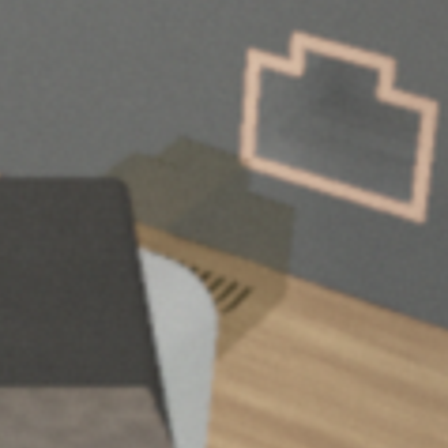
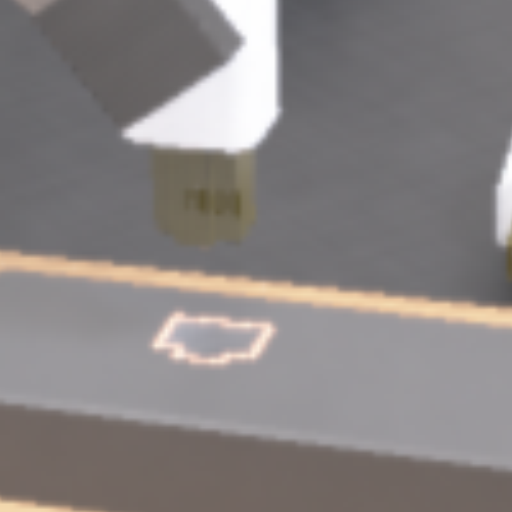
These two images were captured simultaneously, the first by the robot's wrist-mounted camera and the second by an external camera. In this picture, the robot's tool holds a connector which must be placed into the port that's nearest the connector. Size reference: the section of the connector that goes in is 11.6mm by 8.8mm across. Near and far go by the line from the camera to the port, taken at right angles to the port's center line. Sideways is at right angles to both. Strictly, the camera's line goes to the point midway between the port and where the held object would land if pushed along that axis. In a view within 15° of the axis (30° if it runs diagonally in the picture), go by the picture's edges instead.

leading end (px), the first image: (211, 222)
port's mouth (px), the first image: (335, 134)
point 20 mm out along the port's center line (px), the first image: (185, 256)
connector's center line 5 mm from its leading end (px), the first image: (170, 255)
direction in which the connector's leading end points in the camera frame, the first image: [0.61, -0.40, 0.69]
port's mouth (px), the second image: (213, 336)
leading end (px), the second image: (205, 228)
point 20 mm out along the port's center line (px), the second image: (206, 204)
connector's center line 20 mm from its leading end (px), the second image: (198, 90)
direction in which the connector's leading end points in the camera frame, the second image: [0.09, 0.89, 0.45]
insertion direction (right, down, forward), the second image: [0.09, 0.89, 0.44]
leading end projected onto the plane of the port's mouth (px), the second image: (211, 340)
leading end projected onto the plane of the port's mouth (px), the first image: (336, 121)

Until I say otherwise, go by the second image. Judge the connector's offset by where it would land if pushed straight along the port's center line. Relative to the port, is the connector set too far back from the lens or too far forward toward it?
Too far forward toward the lens, 1.0 mm.

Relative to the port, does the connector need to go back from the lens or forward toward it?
Back from the lens, 1.0 mm.

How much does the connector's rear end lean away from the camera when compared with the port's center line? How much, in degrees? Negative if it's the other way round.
0

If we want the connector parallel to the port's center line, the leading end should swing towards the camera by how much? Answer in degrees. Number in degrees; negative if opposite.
0

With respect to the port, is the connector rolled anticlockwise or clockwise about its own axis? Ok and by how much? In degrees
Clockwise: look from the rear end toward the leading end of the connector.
clockwise, 1°

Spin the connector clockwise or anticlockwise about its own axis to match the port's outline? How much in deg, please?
anticlockwise, 1°

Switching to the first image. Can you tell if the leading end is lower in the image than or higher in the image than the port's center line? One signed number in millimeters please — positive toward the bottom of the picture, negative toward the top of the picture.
-0.6

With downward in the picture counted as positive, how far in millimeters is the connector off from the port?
-0.6 mm
